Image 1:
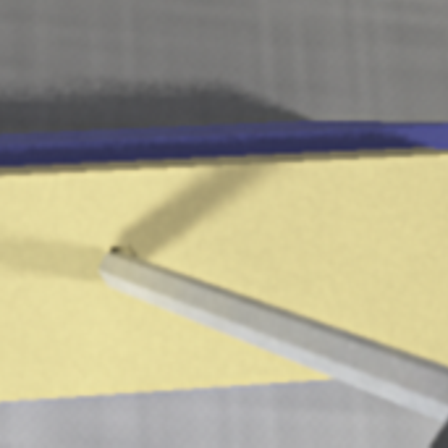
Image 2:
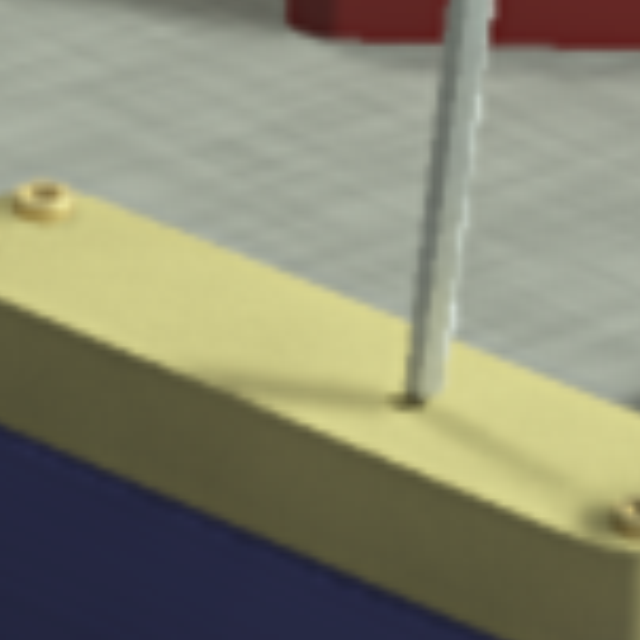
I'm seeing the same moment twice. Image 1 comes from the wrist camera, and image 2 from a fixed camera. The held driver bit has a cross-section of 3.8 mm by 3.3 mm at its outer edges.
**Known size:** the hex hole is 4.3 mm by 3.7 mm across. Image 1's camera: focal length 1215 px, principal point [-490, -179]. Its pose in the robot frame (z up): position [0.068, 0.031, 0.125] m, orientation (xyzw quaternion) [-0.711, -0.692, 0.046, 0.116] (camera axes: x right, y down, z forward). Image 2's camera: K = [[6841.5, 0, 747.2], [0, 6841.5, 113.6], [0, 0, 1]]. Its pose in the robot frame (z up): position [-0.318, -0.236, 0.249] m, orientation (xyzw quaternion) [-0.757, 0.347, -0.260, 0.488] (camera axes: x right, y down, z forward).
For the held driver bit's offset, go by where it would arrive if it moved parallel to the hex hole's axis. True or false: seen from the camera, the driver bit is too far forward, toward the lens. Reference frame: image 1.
True
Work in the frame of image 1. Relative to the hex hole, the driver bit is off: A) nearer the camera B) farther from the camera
A
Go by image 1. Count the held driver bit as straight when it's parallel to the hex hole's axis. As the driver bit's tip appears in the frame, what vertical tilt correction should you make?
Tip tilted down
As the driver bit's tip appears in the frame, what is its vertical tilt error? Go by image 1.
Tip tilted up
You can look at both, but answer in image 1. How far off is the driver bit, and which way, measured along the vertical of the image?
1 mm toward the bottom
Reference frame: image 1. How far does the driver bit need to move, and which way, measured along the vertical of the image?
1 mm toward the top
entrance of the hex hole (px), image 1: [123, 264]
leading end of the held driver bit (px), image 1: [114, 268]
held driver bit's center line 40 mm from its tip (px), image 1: [430, 387]
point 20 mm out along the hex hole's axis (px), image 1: [254, 292]
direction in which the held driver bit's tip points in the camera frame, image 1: [-0.07, 0.15, 0.99]
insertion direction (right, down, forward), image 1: [-0.10, 0.23, 0.97]
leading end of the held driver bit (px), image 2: [423, 390]
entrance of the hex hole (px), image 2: [404, 401]
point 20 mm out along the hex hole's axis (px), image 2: [412, 187]
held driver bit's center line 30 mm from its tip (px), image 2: [462, 63]
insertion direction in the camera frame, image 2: [-0.06, 0.92, 0.39]
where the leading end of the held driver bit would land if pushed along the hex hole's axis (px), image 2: [422, 407]
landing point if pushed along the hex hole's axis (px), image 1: [105, 266]
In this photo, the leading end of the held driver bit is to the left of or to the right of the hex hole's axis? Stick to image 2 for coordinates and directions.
right
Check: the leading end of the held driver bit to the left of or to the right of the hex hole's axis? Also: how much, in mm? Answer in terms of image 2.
right, 2 mm
